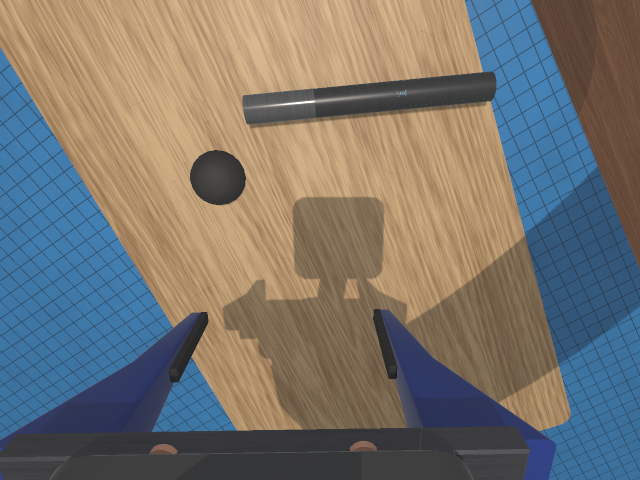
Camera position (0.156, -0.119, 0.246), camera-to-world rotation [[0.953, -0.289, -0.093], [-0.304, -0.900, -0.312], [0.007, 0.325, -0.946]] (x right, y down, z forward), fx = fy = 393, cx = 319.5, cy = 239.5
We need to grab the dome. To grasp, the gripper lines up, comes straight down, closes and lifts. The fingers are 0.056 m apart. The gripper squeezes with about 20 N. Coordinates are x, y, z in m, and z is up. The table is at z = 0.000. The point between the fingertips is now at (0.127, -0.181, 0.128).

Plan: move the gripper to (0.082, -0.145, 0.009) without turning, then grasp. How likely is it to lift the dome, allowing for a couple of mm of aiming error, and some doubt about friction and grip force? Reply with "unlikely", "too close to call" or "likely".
too close to call

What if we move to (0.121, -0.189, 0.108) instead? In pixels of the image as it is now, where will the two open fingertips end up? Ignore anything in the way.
(216, 311) and (357, 309)

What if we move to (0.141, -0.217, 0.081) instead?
(290, 321) and (407, 319)

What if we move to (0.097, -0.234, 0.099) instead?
(211, 399) and (333, 397)

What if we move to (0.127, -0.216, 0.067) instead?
(266, 312) and (374, 310)

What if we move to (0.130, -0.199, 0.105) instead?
(246, 321) and (383, 319)

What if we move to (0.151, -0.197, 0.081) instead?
(296, 278) and (417, 276)

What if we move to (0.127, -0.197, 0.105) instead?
(238, 318) and (375, 316)
